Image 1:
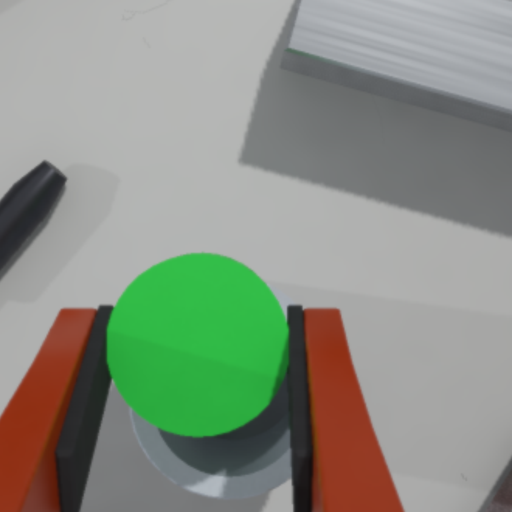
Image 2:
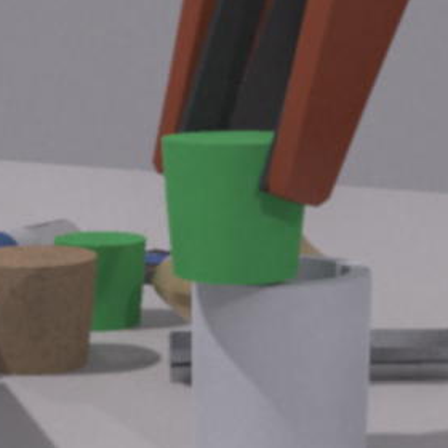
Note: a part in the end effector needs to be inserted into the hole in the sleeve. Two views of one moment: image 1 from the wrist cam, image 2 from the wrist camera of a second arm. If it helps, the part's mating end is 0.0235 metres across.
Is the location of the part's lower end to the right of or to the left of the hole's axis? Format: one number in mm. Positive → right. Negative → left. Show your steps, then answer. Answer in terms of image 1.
Leading end at [205, 321], hole at [229, 401]
Gap along the axis ≈ 1.0 mm
Pushed straight in, it lands at [206, 320]
Its miss has a component of 23.0 px left
Scale that way ≈ 6.35 px/mm
Offset = 23.0 / 6.35 = 3.6 mm
Answer: -3.6
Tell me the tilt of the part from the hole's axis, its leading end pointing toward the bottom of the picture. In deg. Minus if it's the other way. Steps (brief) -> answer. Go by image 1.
Leading end at [205, 321]
20 mm back along its center line: [199, 342]
If it were straight, that would be at [198, 342]
The difference has a component of 0.3 px toward the top of the picture
At about 7.19 px/mm, that's 0.3 / 7.19 = 0.0 mm
Its rear end leans asin(0.0 / 20) = 0° that way
Answer: 0
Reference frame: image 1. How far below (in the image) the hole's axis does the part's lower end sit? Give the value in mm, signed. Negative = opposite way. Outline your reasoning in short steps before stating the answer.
Leading end at [205, 321], hole at [229, 401]
Gap along the axis ≈ 1.0 mm
Pushed straight in, it lands at [206, 320]
Its miss has a component of 81.2 px toward the top of the picture
Scale that way ≈ 6.28 px/mm
Offset = 81.2 / 6.28 = 12.9 mm
Answer: -12.9
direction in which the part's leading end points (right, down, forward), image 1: [-0.01, -0.07, 1.00]
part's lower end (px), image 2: [234, 273]
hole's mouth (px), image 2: [281, 268]
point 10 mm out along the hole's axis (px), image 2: [282, 212]
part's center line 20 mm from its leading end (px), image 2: [235, 155]
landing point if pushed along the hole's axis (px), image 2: [234, 279]
